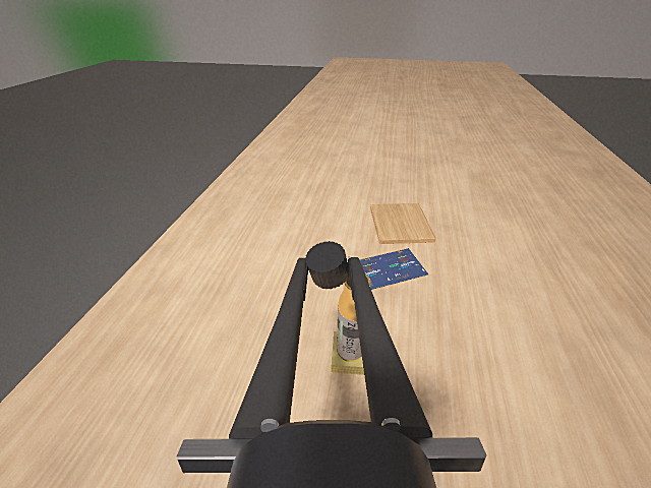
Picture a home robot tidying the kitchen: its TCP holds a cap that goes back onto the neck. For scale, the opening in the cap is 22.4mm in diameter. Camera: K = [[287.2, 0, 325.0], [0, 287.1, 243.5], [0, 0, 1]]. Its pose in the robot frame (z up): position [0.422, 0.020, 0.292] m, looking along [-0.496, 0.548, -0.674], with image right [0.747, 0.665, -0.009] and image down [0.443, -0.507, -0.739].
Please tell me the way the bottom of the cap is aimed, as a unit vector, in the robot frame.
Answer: [0.11, 0.18, -0.98]
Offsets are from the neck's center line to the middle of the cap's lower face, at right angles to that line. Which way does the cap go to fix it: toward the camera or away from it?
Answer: Away from the camera, 9.5 mm.
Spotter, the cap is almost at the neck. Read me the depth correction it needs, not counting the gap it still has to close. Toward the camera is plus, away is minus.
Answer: -9.5 mm
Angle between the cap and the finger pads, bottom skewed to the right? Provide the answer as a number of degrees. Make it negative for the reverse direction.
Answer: 11
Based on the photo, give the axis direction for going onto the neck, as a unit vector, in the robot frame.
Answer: [0.00, 0.00, -1.00]
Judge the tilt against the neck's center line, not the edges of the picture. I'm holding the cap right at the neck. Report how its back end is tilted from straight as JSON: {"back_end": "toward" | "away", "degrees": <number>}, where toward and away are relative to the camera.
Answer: {"back_end": "toward", "degrees": 5}
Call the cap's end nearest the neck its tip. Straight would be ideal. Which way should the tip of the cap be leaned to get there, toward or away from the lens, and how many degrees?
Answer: Toward the lens, 5°
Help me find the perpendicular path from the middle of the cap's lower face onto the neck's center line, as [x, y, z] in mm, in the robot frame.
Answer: [10.4, 19.5, 0.0]
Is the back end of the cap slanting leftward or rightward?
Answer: It slants leftward.
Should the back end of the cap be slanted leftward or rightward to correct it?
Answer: It should be slanted rightward.
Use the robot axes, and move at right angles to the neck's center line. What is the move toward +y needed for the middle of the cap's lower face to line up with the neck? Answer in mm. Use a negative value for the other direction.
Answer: 19.5
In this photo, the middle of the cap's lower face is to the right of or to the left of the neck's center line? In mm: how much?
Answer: left, 20.0 mm
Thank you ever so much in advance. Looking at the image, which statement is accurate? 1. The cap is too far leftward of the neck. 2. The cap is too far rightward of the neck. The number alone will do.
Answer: 1
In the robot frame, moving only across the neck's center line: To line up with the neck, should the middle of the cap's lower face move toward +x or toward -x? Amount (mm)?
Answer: +x, 10.4 mm
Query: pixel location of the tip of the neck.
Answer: (357, 280)
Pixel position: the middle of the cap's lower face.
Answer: (330, 273)
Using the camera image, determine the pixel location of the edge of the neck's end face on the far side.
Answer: (357, 271)
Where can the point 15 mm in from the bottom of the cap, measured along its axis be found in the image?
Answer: (326, 259)
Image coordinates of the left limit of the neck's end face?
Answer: (344, 280)
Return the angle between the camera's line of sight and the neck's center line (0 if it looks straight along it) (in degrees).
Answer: 41 degrees
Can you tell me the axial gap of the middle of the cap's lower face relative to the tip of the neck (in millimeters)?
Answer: 17.5 mm
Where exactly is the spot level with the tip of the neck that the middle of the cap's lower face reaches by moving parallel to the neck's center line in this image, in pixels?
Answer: (330, 288)
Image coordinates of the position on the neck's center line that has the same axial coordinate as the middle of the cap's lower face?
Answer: (358, 265)
